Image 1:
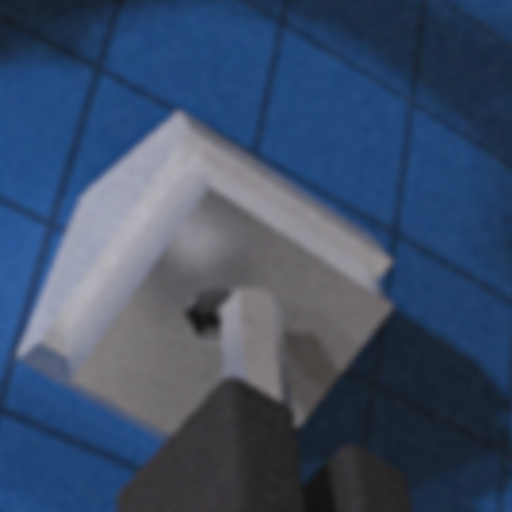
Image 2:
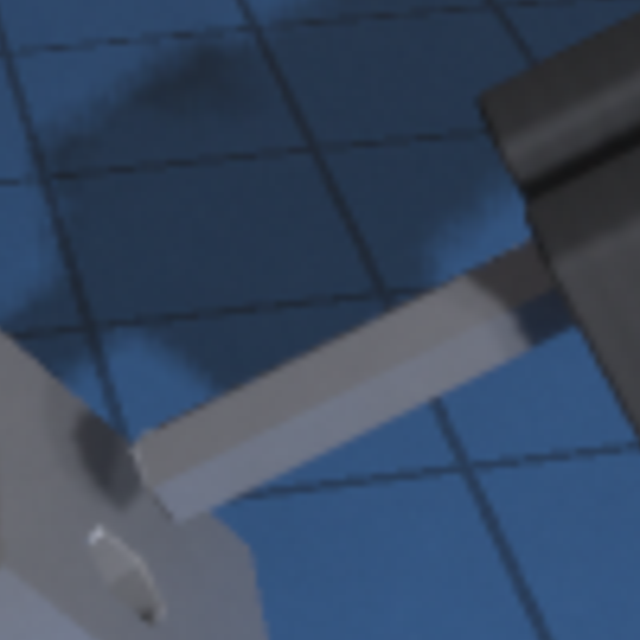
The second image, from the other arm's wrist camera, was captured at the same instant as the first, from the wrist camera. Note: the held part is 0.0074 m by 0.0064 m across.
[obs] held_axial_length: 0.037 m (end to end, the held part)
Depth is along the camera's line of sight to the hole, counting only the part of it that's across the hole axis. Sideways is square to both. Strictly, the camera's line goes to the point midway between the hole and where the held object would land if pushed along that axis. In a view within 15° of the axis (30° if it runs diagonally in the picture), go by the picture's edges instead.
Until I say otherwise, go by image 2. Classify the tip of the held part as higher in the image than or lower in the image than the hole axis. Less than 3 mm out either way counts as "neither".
Higher
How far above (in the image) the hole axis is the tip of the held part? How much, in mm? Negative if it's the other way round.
+4.1
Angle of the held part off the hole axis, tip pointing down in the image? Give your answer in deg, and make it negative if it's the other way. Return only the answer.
-10
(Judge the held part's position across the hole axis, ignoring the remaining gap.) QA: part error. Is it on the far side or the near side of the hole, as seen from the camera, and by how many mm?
Near side, 2.3 mm
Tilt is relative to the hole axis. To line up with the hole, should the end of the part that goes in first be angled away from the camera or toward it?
away
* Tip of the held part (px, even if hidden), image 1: (250, 308)
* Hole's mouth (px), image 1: (216, 315)
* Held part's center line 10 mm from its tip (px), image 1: (254, 357)
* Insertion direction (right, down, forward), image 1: [-0.12, -0.44, 0.89]
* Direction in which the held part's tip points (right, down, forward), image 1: [0.00, -0.60, 0.80]
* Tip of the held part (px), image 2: (154, 481)
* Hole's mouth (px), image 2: (126, 576)
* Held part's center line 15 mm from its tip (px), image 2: (347, 385)
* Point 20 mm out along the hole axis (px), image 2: (345, 412)
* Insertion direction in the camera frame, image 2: [-0.73, 0.57, 0.38]
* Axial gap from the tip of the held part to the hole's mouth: 6.7 mm
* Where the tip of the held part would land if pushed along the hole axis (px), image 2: (81, 536)
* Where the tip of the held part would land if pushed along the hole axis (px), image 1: (240, 287)
